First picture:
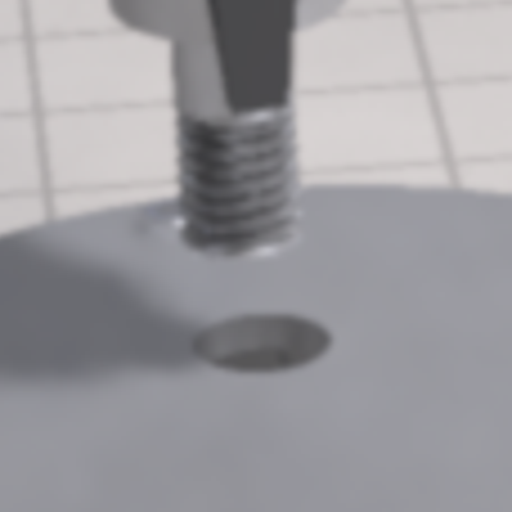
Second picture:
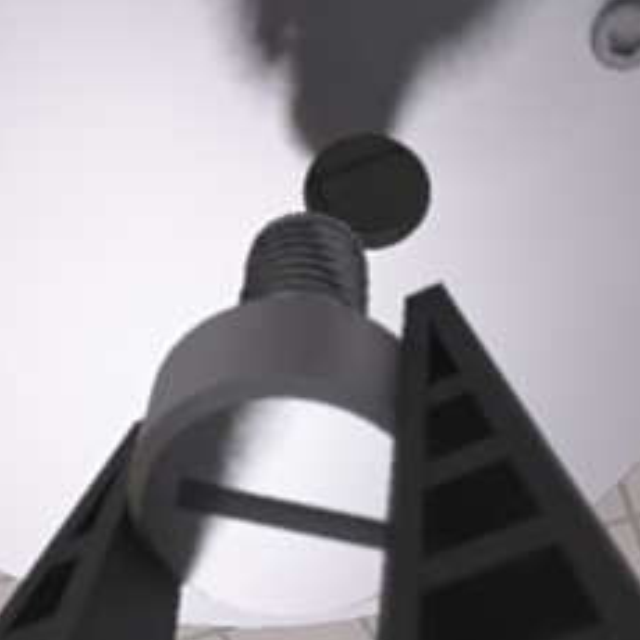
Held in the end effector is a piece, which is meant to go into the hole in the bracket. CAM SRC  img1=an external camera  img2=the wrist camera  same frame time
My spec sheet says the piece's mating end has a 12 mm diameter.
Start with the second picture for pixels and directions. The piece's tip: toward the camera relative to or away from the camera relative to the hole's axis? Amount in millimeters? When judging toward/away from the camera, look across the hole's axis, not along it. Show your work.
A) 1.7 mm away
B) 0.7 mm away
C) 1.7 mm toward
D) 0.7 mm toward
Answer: The second picture: leading end at [307, 264], hole at [366, 194]
The first picture: leading end at [241, 236], hole at [262, 342]
Let g be the gap along the axis, d the offset away from the second picture's camera, and s the offset to the right in the second picture
s ≈ -5.6 mm
In the second picture it looks 6.6 mm out along the axis: 0.44 g + 0.9 d + 0.04 s = 6.6
In the first picture it looks 10.3 mm out along the axis: 0.9 g - 0.16 d + 0.4 s = 10.3
Solving: g = 14.1 mm, d = 0.7 mm
Answer: B
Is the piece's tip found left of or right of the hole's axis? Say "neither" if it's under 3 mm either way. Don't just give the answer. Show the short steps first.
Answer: Leading end at [307, 264], hole at [366, 194]
Gap along the axis ≈ 14.0 mm
Pushed straight in, it lands at [313, 198]
Its miss has a component of 53.6 px left
Scale that way ≈ 9.53 px/mm
Offset = 53.6 / 9.53 = 5.6 mm
Answer: left
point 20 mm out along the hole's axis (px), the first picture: [251, 155]
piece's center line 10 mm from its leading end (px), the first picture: [236, 141]
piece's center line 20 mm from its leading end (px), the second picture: [296, 385]
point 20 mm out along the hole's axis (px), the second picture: [366, 292]
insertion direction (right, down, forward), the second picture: [0.04, -0.58, 0.81]
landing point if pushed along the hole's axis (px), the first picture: [248, 367]
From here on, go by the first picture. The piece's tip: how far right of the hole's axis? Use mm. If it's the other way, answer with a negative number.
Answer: -1.4
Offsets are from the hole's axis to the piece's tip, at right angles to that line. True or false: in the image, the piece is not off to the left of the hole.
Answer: False
